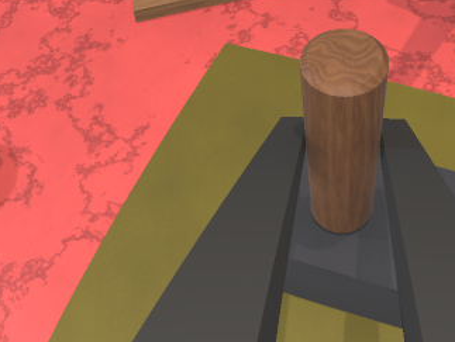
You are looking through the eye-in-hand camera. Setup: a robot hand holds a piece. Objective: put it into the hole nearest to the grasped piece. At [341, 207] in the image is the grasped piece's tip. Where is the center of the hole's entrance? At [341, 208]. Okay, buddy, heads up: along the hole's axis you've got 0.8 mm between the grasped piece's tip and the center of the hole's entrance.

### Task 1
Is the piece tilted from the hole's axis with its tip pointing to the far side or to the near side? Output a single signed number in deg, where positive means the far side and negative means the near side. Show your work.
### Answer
If it were straight, the piece would be seen about 32° from end-on
It's seen about 26° from end-on
Its back end leans 32 - 26 = 6° to the near side, so its tip points to the far side
Final answer: 6
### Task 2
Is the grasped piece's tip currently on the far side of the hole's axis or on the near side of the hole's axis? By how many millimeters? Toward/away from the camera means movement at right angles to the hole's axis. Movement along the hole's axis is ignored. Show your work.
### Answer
Tip at [341, 207], hole at [341, 208]
Gap along the axis ≈ 0.8 mm
Pushed straight in, it lands at [341, 208]
Its miss has a component of 0.4 px to the near side
Scale that way ≈ 3.27 px/mm
Offset = 0.4 / 3.27 = 0.1 mm
Final answer: near side, 0.1 mm
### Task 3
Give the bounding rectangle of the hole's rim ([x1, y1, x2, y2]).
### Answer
[310, 182, 372, 235]
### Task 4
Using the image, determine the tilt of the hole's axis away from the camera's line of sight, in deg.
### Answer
32 deg
